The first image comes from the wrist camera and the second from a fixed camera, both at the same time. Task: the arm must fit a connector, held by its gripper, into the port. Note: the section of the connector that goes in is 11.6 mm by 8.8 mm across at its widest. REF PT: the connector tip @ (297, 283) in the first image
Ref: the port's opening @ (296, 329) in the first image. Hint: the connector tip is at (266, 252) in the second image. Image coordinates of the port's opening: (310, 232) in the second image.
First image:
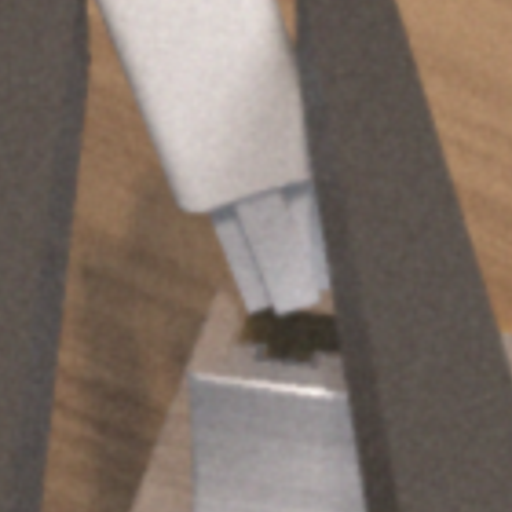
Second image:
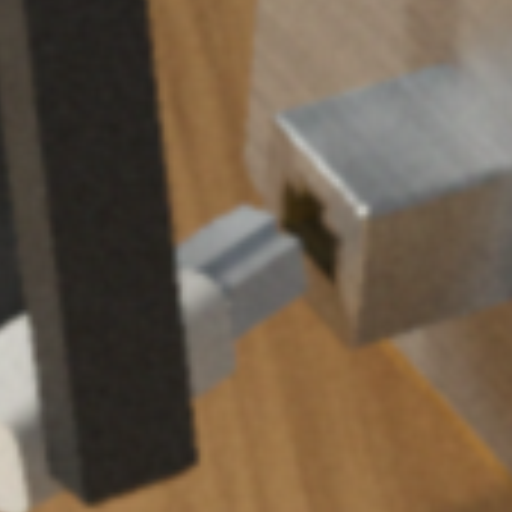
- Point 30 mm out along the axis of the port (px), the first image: (294, 97)
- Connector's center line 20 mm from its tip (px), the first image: (238, 131)
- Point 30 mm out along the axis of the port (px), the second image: (78, 304)
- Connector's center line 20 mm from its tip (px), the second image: (148, 331)
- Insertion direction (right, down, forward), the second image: [0.90, -0.25, 0.36]
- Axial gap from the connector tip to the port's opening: 5.7 mm
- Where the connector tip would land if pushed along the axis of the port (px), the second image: (309, 238)
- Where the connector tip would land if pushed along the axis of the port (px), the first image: (297, 324)
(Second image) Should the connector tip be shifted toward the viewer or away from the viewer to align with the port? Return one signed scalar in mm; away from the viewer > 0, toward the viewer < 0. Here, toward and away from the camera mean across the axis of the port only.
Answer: -0.6
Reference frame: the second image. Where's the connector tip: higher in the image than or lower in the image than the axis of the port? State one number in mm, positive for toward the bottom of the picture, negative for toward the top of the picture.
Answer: 0.6
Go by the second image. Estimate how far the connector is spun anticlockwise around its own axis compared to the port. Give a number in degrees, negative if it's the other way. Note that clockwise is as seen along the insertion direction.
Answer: 14
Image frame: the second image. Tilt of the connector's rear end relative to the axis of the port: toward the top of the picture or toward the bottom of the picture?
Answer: Down
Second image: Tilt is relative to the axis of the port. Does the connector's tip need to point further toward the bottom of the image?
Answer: Yes
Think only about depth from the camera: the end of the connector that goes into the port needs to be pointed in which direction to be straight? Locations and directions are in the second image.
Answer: Toward the camera
